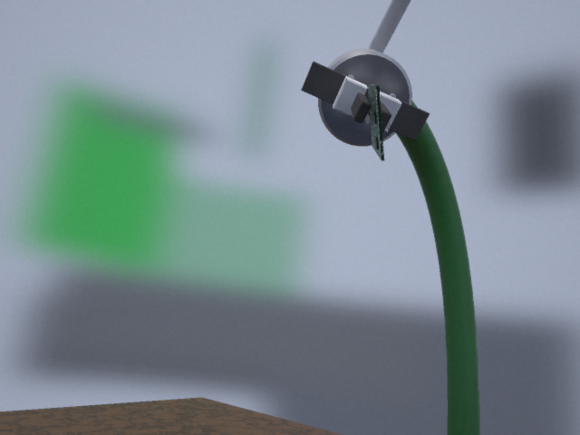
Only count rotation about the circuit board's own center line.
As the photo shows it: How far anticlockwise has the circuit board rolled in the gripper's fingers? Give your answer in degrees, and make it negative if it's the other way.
+31

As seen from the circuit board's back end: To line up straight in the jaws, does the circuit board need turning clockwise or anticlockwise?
Anticlockwise

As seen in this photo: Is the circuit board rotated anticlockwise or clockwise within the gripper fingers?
Anticlockwise

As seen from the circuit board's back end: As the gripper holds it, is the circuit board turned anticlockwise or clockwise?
Clockwise
